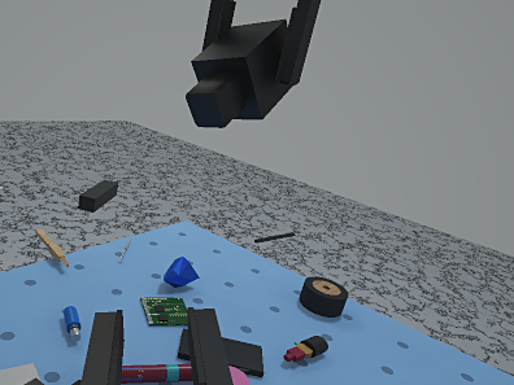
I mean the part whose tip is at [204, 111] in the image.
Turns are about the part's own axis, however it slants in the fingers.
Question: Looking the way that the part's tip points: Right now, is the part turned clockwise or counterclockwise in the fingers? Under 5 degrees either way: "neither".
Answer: clockwise
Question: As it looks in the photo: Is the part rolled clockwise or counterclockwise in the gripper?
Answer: counterclockwise
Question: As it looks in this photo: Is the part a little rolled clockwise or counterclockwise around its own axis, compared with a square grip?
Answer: counterclockwise
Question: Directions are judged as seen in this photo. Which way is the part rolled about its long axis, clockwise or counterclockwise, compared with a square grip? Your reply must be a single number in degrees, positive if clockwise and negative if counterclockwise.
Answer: -15
